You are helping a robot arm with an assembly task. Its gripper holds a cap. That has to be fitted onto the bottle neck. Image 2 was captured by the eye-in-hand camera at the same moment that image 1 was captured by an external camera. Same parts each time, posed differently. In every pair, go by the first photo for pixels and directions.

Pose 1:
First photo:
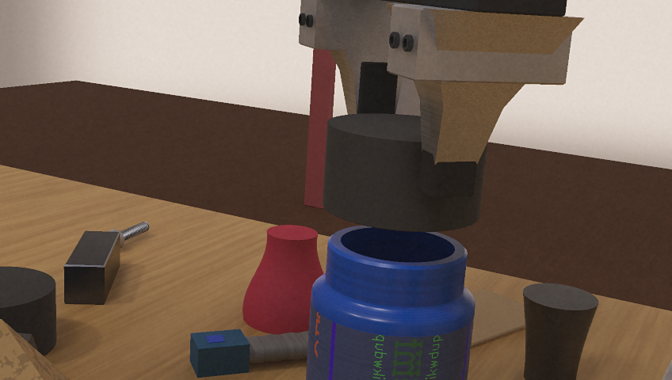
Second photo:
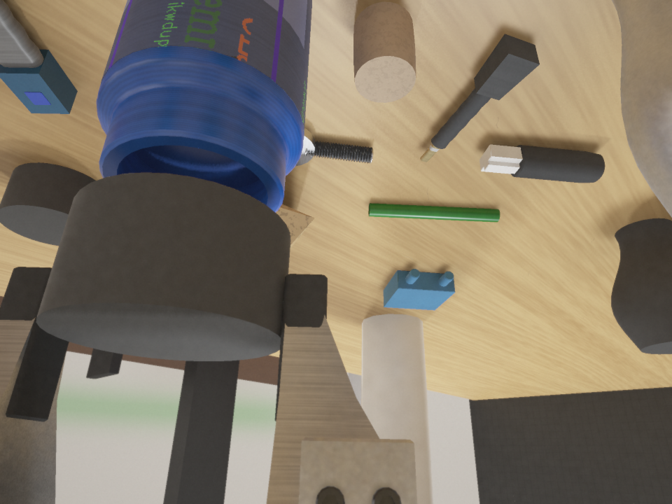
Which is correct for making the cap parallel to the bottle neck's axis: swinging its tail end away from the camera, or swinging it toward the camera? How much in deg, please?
0 degrees
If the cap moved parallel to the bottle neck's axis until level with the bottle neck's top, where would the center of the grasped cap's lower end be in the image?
(397, 243)

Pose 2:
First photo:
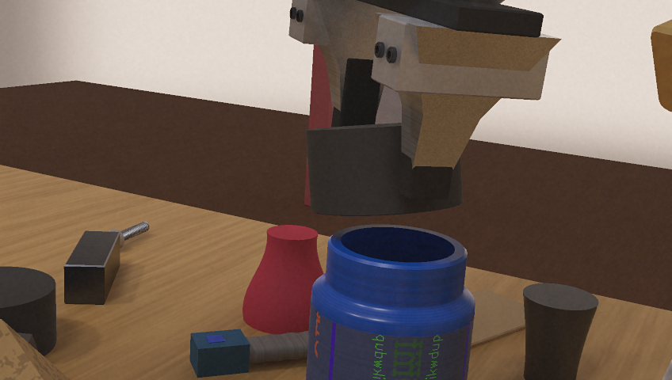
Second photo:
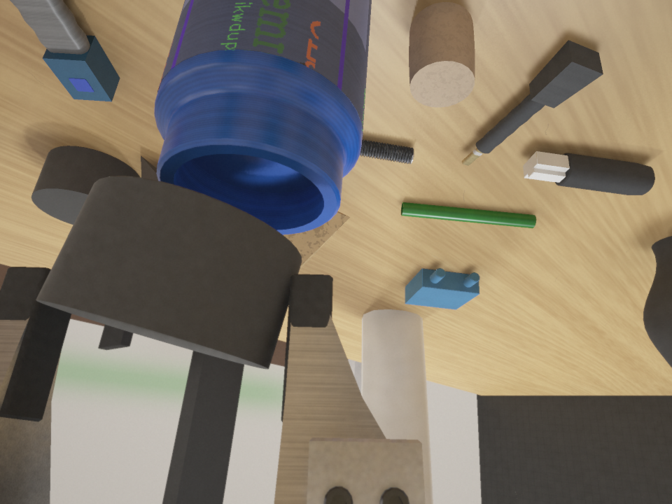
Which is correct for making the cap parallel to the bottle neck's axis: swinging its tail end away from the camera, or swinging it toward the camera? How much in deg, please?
8 degrees toward
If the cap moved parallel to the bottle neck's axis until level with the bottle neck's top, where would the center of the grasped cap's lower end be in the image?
(384, 234)
